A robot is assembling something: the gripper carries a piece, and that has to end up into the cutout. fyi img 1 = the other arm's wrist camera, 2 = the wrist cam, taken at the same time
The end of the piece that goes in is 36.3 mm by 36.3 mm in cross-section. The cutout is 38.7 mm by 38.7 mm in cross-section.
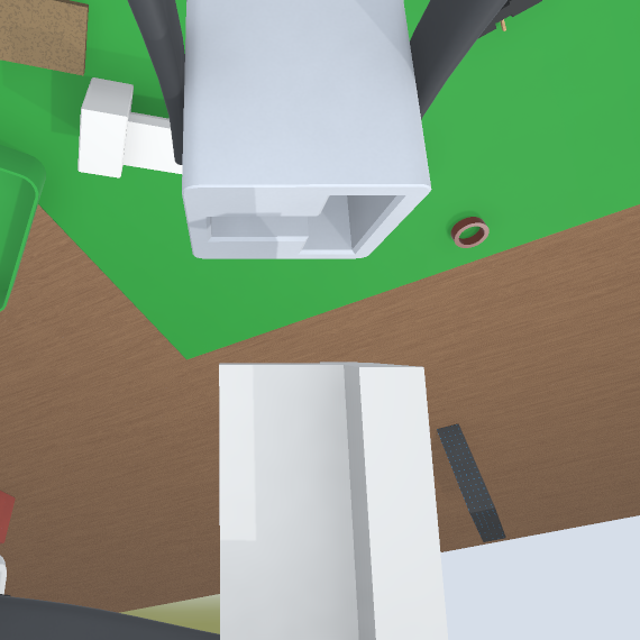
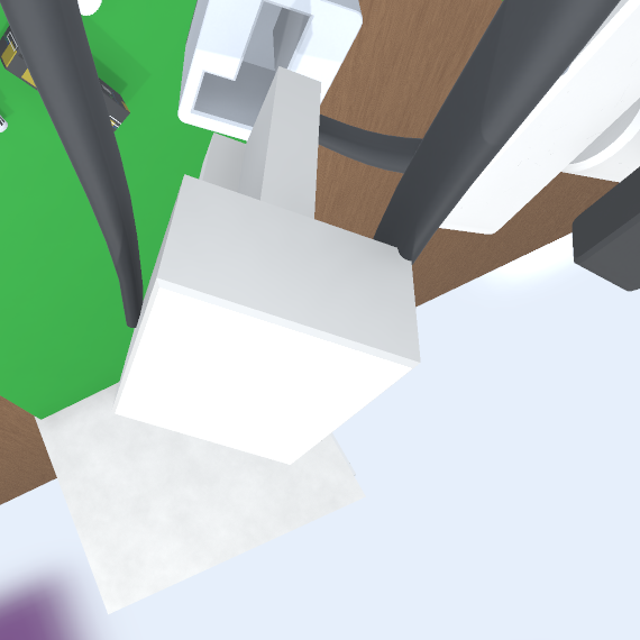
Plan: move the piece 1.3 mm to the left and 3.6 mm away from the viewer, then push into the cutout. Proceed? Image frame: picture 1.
Not yet. Tilt the piece's back end 6° toward the viewer, pivoting on its tip. Then make that move, and guide it straight in.
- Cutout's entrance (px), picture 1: (291, 229)
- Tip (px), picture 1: (304, 364)
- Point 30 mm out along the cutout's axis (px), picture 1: (297, 357)
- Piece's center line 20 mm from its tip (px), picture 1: (308, 464)
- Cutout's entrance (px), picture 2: (262, 73)
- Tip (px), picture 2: (273, 131)
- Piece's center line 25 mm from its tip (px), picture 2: (267, 179)
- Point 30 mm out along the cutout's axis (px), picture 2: (263, 123)
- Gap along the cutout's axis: 31.8 mm
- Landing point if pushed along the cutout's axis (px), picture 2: (271, 78)
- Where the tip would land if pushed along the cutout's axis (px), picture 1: (296, 224)

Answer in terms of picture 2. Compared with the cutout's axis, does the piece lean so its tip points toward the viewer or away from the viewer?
Away

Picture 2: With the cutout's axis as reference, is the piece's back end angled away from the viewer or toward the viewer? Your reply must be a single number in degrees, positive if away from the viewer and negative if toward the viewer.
-3
